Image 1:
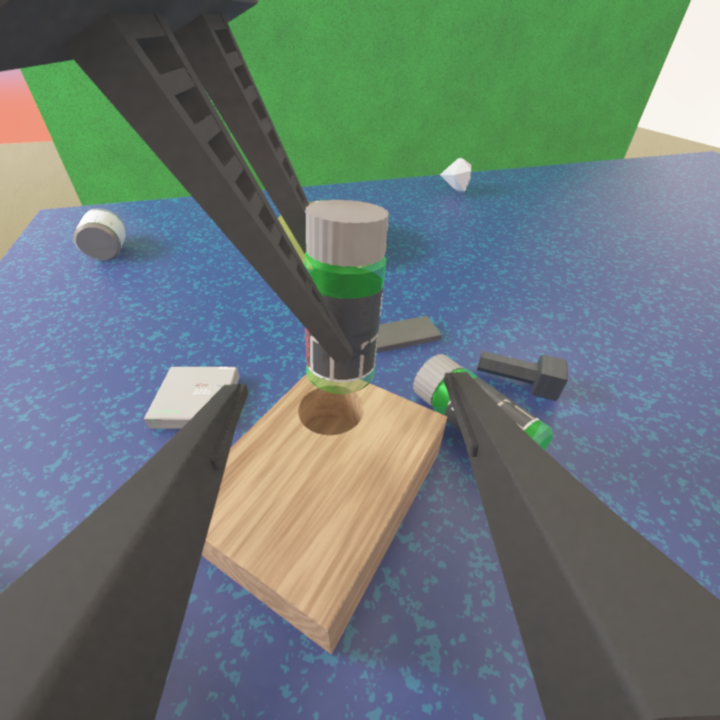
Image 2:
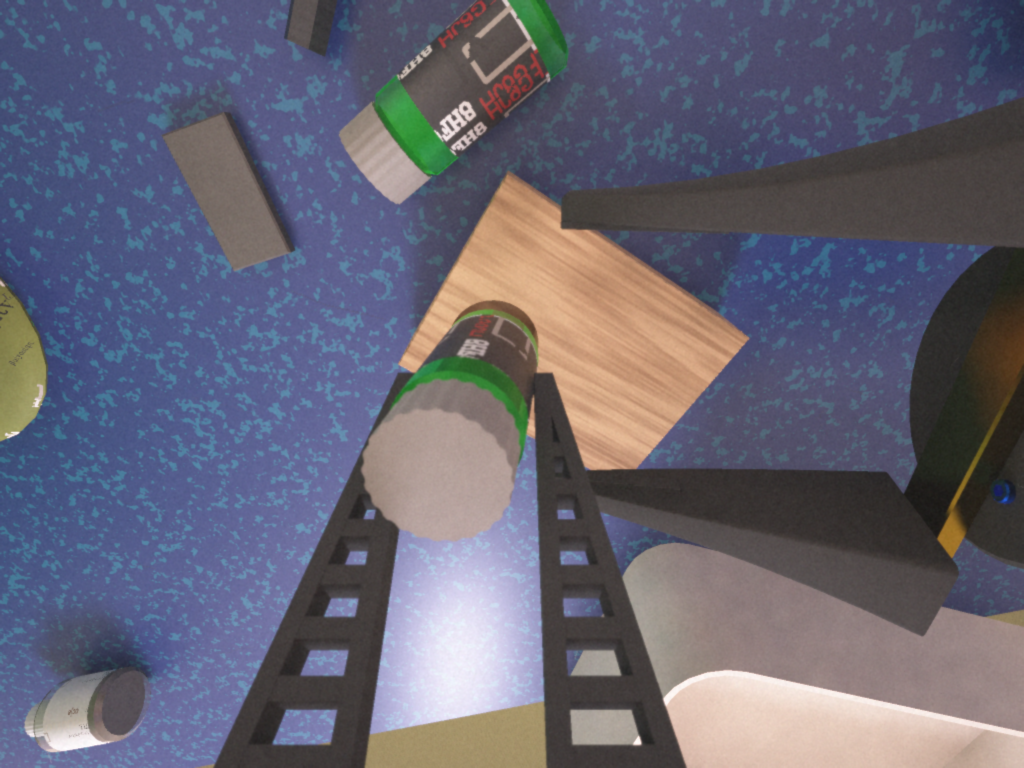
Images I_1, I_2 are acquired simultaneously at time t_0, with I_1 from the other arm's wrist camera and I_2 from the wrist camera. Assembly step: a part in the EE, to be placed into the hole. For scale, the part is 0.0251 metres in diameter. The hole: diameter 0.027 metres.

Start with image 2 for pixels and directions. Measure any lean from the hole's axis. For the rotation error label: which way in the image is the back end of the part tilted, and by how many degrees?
Left, 6°

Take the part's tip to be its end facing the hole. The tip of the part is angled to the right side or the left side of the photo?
It is angled to the right side.

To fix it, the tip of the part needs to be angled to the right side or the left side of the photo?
It needs to be angled to the left side.

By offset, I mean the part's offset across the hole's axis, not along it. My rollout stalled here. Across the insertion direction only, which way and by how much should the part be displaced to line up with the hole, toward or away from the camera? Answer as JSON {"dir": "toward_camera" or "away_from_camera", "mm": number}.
{"dir": "away_from_camera", "mm": 4.0}

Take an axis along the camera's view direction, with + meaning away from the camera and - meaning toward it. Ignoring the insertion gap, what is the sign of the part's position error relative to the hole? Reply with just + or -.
-

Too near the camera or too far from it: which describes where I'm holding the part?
Too near the camera.

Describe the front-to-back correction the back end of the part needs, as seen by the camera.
Leaning away from the camera
